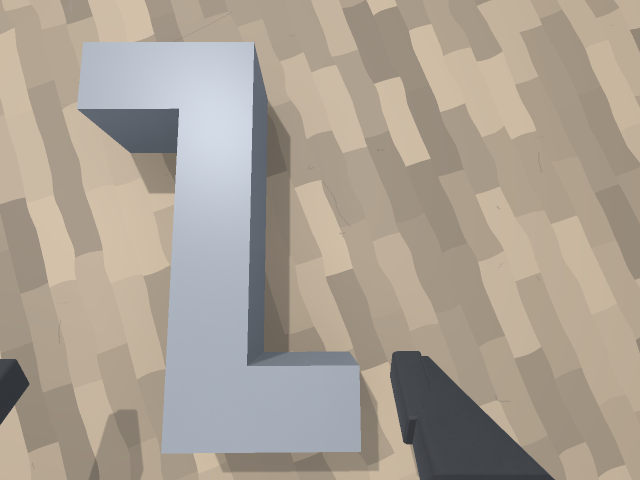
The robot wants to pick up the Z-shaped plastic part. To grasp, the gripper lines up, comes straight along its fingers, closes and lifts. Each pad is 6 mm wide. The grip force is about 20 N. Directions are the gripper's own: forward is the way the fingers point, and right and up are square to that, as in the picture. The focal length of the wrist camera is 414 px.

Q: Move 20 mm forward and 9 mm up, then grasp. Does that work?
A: Yes

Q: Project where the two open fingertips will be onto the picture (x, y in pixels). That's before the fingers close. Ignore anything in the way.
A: (55, 291) and (382, 285)
